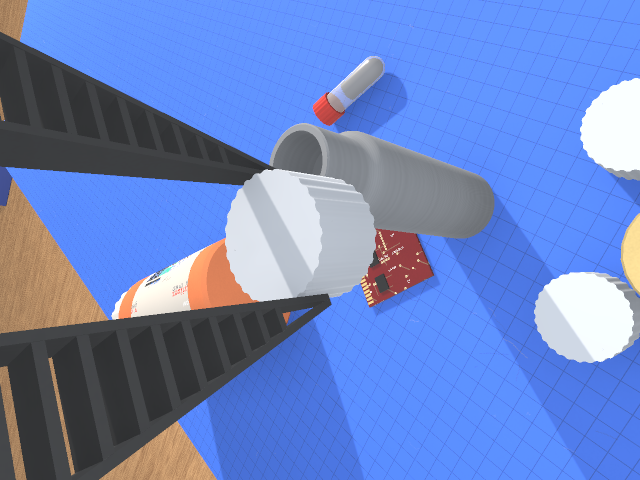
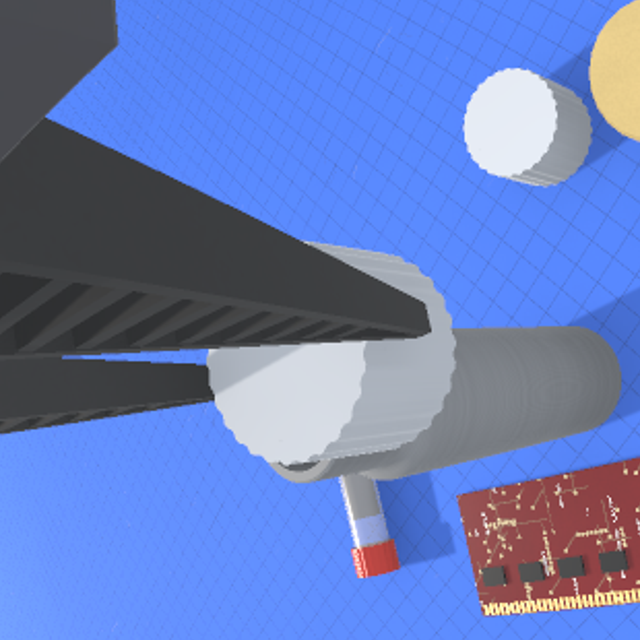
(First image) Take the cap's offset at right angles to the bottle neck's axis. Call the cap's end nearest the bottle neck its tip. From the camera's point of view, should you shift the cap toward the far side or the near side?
The far side

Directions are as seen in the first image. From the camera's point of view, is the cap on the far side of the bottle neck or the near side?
The near side

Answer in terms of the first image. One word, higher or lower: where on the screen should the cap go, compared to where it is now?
higher

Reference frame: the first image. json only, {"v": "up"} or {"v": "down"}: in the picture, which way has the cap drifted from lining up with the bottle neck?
{"v": "down"}

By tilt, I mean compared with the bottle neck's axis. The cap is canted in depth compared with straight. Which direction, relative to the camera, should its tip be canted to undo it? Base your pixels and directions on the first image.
Toward the camera

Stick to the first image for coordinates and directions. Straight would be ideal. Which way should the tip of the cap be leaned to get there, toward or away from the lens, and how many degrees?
Toward the lens, 3°

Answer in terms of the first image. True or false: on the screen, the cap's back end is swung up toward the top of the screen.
False

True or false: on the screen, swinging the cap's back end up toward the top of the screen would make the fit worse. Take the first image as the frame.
False
